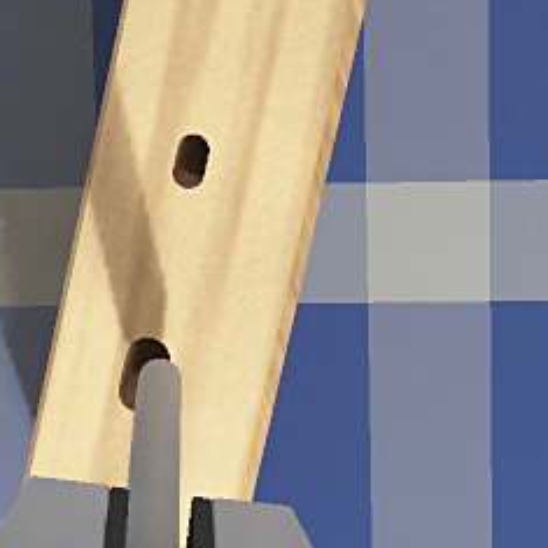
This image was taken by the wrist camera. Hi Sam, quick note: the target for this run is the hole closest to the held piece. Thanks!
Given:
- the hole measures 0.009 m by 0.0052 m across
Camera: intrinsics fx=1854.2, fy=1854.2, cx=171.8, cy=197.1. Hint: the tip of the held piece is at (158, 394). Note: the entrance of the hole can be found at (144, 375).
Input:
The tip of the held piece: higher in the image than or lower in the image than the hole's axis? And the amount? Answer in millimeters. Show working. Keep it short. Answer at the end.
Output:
Tip at (158, 394), hole at (144, 375)
Gap along the axis ≈ 7.0 mm
Pushed straight in, it lands at (164, 379)
Its miss has a component of 3.8 px down in the image
Scale that way ≈ 8.56 px/mm
Offset = 3.8 / 8.56 = 0.4 mm
Final answer: 0.4 mm lower
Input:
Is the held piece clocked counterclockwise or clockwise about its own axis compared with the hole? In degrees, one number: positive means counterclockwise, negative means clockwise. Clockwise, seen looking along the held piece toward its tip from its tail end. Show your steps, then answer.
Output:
Across its tip, its midline runs from (141, 392) to (174, 396)
Matched to the hole, that would run from (141, 391) to (174, 398)
So it's rolled about 5° counterclockwise
Final answer: 5
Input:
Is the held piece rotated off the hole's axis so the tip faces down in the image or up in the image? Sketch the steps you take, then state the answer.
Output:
Tip at (158, 394)
30 mm back along its center line: (152, 490)
If it were straight, that would be at (123, 471)
The difference has a component of 18.0 px down in the image
At about 10.27 px/mm, that's 18.0 / 10.27 = 1.8 mm
Its tail end leans asin(1.8 / 30) = 3° that way, so its tip points up in the image
Final answer: Up
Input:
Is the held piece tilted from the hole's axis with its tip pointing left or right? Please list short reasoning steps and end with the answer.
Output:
Tip at (158, 394)
30 mm back along its center line: (152, 490)
If it were straight, that would be at (123, 471)
The difference has a component of 28.6 px right
At about 10.53 px/mm, that's 28.6 / 10.53 = 2.7 mm
Its tail end leans asin(2.7 / 30) = 5° that way, so its tip points left
Final answer: Left
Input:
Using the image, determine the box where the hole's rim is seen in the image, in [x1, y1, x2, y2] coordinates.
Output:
[118, 337, 170, 413]
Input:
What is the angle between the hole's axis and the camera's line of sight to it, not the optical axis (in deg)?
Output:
15
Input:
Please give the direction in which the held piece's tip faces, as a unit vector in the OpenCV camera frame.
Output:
[0.01, -0.20, 0.98]
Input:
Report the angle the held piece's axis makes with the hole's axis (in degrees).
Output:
6
